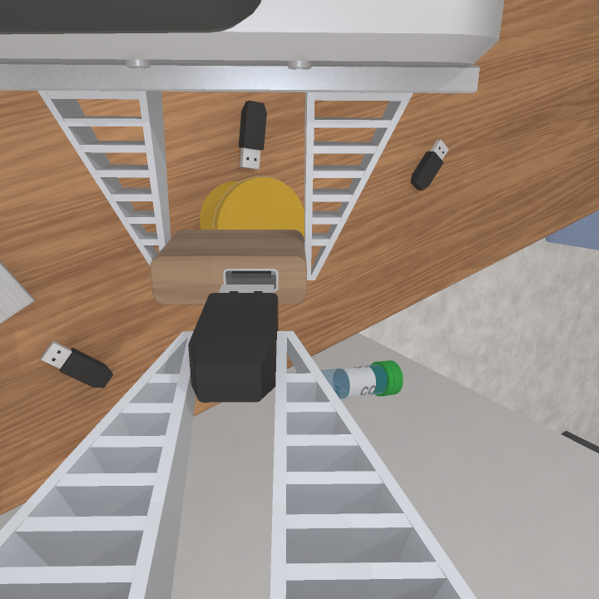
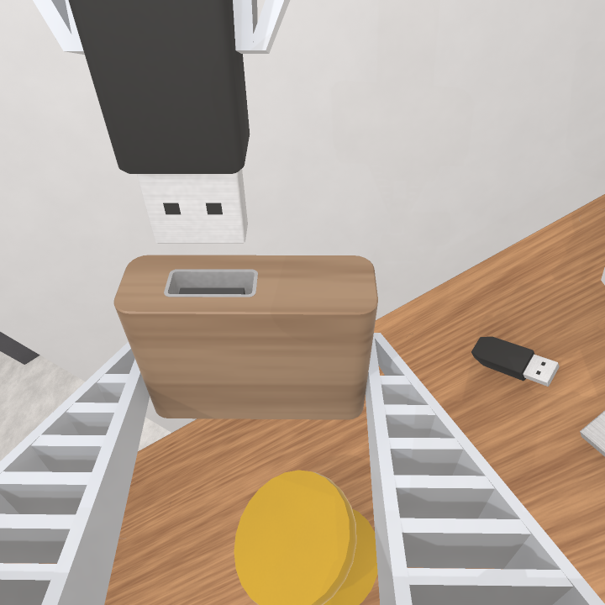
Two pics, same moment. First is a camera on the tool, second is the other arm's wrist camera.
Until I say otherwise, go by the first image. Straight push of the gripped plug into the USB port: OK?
Yes. It's lined up and straight, so push it straight in.
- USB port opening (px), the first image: (250, 280)
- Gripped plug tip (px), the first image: (248, 293)
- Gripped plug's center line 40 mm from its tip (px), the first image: (229, 382)
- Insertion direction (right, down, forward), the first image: [-0.02, -0.36, 0.93]
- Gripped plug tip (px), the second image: (202, 233)
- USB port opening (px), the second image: (211, 282)
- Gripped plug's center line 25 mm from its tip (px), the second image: (165, 37)
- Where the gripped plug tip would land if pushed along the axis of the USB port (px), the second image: (211, 282)
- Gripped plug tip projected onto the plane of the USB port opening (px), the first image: (250, 280)
